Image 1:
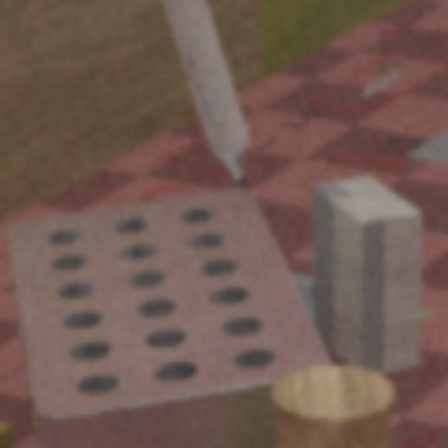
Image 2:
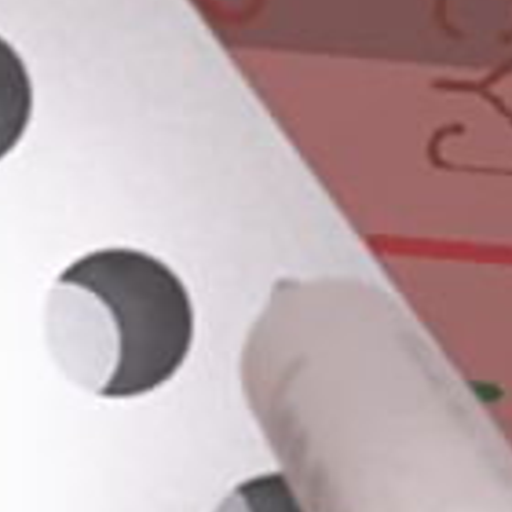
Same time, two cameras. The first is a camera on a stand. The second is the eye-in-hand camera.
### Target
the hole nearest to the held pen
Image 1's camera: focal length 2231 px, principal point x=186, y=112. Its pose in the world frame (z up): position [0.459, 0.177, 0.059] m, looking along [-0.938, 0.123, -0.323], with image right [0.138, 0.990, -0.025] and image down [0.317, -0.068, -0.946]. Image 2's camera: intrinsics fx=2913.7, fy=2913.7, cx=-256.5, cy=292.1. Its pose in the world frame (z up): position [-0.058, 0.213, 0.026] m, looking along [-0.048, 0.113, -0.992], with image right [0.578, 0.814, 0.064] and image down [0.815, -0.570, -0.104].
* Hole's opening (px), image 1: x=242, y=326
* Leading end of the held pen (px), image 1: x=243, y=186
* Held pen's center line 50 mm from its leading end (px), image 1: x=192, y=26
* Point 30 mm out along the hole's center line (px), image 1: x=229, y=217
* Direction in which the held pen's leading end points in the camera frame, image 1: [0.25, 0.76, 0.59]
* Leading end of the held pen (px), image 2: x=282, y=286
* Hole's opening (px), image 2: x=118, y=322
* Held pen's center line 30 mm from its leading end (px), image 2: x=394, y=468
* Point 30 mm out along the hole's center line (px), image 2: x=178, y=301
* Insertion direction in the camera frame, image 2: [0.01, 0.05, 1.00]
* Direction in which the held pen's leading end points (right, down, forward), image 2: [0.00, -0.29, 0.96]
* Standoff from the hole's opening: 38.6 mm
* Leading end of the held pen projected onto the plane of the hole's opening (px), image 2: x=185, y=317
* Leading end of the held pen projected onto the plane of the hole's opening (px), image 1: x=259, y=327
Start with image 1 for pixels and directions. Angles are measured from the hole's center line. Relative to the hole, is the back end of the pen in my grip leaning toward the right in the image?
No
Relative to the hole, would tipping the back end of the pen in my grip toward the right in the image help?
Yes
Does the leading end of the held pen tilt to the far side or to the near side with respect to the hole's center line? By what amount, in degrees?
Far side, 18°
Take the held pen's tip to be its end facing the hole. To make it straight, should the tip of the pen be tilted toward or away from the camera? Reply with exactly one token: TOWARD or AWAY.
TOWARD
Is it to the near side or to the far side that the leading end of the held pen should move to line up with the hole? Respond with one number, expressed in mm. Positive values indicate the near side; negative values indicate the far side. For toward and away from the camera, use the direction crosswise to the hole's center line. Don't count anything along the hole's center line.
-1.9
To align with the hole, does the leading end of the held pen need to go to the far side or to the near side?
Far side
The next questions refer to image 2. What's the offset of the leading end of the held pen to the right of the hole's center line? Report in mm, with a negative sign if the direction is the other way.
4.7
